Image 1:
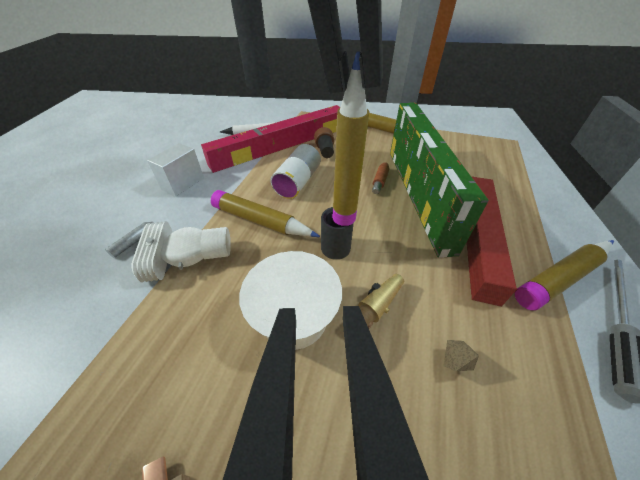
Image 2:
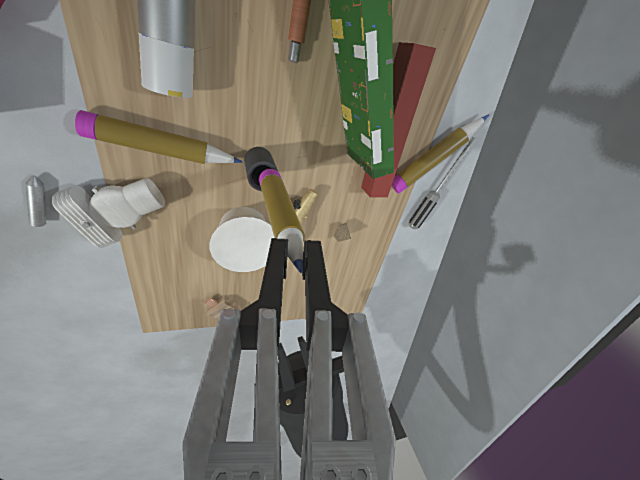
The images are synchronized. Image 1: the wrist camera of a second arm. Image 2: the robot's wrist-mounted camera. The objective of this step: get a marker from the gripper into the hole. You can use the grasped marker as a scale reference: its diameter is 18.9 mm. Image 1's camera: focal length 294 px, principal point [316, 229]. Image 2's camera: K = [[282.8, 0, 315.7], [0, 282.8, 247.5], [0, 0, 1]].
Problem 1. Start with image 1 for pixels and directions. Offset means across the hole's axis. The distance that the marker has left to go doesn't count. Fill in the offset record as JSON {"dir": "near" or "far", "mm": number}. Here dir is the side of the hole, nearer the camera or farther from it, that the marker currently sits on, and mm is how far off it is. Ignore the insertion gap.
{"dir": "near", "mm": 2}
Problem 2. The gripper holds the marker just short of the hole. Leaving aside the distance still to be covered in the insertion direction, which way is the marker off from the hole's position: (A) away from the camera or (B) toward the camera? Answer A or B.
B
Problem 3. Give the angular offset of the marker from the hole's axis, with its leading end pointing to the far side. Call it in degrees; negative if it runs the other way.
1
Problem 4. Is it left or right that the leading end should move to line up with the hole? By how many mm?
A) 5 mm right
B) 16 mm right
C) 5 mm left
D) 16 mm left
C
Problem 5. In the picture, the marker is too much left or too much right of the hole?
Too much right
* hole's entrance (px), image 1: [337, 217]
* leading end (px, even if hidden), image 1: [344, 218]
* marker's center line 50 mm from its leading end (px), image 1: [348, 166]
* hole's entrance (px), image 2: [263, 176]
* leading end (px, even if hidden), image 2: [270, 179]
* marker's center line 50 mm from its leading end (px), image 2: [279, 207]
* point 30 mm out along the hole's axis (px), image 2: [268, 192]
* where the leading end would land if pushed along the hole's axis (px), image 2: [269, 178]
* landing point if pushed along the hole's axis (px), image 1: [344, 219]
